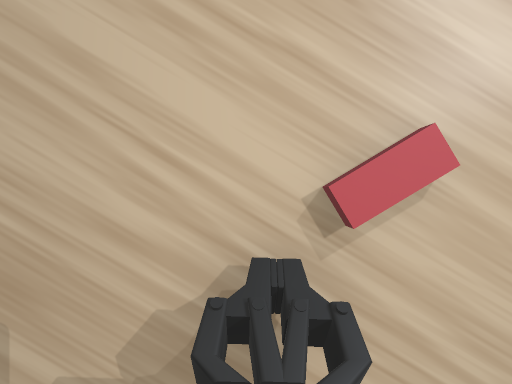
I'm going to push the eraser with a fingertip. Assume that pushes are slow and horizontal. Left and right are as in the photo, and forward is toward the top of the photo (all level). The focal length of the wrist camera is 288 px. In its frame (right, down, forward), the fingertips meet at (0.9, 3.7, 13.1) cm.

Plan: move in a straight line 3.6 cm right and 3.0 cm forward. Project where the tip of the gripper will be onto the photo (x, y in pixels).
(353, 206)

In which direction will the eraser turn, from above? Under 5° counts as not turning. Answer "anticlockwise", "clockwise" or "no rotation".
no rotation
